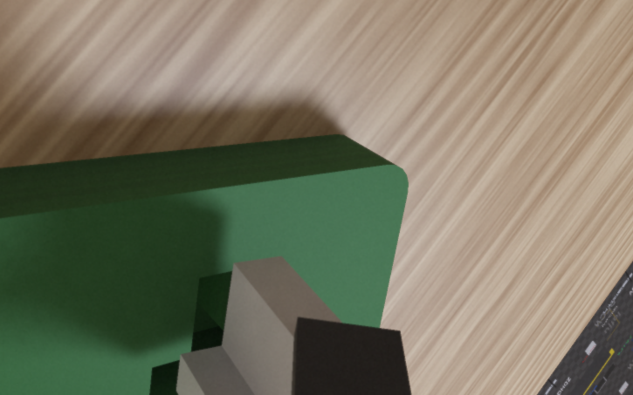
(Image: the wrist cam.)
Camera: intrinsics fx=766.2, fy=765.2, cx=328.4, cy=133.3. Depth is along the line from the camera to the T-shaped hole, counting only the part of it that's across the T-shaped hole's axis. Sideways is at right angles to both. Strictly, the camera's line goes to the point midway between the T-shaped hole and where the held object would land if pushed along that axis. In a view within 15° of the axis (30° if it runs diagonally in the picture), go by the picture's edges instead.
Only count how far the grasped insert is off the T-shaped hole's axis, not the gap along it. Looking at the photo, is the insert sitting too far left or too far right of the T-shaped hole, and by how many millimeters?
Too far right, 6.6 mm
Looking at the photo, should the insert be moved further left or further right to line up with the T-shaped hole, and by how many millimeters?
Further left, 6.6 mm
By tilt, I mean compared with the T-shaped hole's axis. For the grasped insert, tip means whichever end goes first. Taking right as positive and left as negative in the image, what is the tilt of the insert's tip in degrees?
5°
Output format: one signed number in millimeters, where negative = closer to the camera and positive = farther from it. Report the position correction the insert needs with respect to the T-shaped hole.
6.1
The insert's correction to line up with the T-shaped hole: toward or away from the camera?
Away
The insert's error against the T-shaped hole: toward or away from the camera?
Toward
